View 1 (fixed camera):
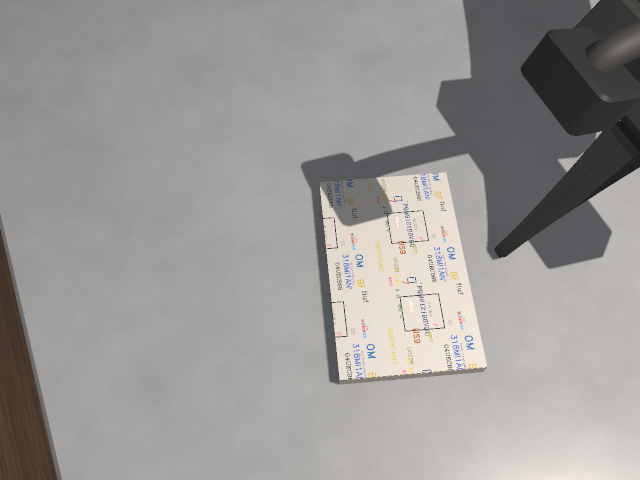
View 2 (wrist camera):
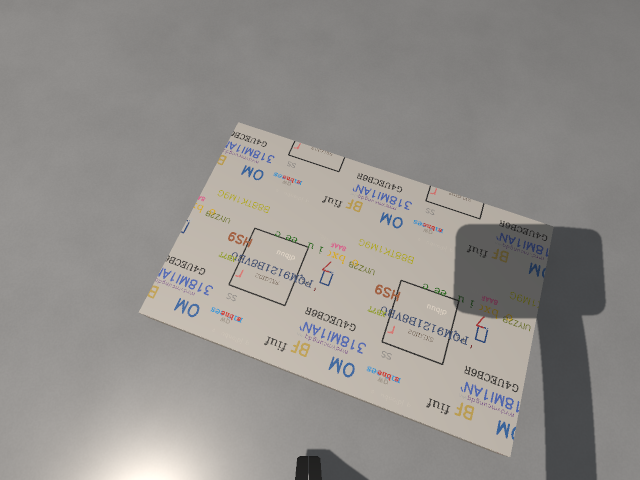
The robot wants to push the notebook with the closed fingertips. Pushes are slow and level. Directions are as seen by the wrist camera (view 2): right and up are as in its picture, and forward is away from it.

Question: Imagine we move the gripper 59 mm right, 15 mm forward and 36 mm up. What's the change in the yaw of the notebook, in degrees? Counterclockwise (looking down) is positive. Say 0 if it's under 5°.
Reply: 20

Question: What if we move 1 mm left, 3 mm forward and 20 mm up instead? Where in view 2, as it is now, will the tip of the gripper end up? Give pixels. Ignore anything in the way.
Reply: (305, 404)
